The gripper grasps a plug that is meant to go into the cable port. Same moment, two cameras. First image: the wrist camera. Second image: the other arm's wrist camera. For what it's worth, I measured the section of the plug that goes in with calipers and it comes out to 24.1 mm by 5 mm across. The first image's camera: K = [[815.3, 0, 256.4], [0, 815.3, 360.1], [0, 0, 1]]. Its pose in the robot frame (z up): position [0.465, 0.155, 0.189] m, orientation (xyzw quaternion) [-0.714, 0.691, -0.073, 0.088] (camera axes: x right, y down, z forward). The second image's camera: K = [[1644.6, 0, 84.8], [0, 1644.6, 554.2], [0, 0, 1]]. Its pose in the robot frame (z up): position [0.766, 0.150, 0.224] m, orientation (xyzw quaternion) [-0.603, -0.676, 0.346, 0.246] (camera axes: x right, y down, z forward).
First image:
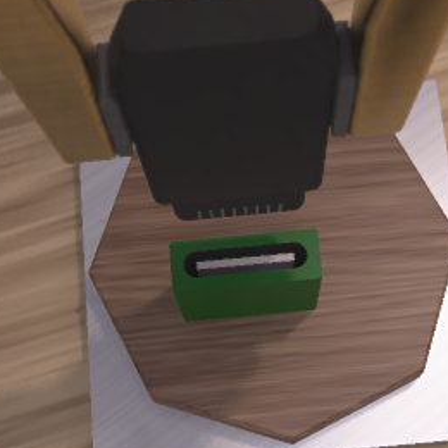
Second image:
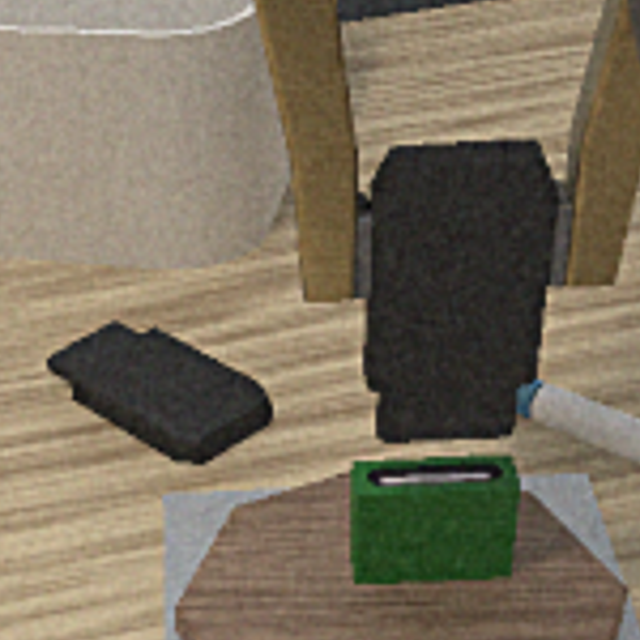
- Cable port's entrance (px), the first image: x=245, y=259
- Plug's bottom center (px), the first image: x=239, y=203
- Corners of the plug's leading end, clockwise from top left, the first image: x=173, y=197, x=302, y=185, x=305, y=210, x=175, y=222
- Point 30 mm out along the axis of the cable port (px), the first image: x=239, y=195
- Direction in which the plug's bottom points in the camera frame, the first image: [0.02, 0.23, 0.97]
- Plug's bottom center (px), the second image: x=444, y=433
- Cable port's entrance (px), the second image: x=434, y=474
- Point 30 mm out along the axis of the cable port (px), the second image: x=443, y=335
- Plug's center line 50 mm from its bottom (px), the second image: x=463, y=173
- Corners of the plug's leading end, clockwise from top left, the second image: x=375, y=428, x=510, y=421, x=515, y=438, x=378, y=445
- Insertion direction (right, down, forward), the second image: [0.08, 0.76, 0.64]
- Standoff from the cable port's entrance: 1.35 cm
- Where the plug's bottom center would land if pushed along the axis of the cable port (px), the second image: x=440, y=494
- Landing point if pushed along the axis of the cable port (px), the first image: x=241, y=231
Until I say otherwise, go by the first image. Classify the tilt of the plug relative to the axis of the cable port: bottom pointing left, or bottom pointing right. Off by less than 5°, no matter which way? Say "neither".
neither
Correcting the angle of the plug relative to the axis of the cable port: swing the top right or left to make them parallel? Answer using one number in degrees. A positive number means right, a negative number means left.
+0.2
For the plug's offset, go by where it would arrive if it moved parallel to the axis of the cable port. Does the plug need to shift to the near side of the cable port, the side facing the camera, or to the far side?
near
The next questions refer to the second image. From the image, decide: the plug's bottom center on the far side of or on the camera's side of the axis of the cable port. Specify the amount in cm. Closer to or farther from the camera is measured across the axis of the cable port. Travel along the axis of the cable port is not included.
Camera's side, 0.58 cm
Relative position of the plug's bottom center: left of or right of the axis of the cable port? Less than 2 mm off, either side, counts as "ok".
ok
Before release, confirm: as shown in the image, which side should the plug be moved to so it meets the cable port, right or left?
Left
